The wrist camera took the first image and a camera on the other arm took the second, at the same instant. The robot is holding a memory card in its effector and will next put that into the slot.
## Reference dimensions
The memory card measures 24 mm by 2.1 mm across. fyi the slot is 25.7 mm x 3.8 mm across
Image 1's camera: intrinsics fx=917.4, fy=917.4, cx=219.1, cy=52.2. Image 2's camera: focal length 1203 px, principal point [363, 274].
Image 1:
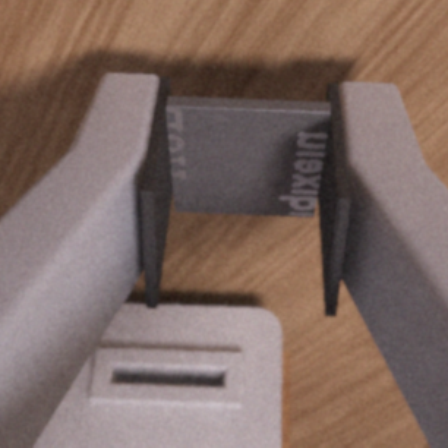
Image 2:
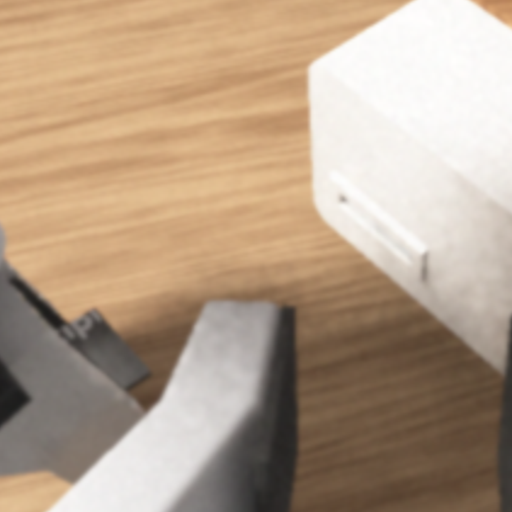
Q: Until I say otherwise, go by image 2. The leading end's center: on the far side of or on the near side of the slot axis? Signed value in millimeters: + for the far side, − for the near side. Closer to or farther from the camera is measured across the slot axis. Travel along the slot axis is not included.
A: 14.4

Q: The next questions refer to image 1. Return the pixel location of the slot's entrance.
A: [167, 375]

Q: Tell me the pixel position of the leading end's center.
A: [244, 209]

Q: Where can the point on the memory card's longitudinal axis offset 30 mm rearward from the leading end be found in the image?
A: [247, 111]

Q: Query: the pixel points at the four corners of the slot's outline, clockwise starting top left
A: [111, 365], [224, 369], [223, 385], [109, 381]

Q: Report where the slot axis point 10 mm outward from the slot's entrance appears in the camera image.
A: [163, 358]

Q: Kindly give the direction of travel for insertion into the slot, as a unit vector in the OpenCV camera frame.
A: [0.04, 0.64, 0.77]

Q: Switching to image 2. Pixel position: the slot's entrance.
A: [374, 228]

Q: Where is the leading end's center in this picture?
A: [123, 340]

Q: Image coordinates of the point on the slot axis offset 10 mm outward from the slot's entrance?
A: [344, 249]

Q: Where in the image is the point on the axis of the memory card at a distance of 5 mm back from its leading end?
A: [105, 352]

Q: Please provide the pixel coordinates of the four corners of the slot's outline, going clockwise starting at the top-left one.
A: [340, 194], [409, 253], [409, 263], [340, 204]

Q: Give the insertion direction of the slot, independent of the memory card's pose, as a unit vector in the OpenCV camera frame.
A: [0.74, -0.54, 0.41]

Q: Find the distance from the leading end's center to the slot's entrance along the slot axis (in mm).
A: 64.8 mm

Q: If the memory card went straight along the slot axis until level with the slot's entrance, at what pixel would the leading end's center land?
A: [326, 202]

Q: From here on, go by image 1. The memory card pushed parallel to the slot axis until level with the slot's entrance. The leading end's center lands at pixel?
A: [248, 353]

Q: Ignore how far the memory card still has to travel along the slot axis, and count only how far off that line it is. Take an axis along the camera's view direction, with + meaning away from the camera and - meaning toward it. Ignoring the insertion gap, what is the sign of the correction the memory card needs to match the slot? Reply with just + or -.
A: -
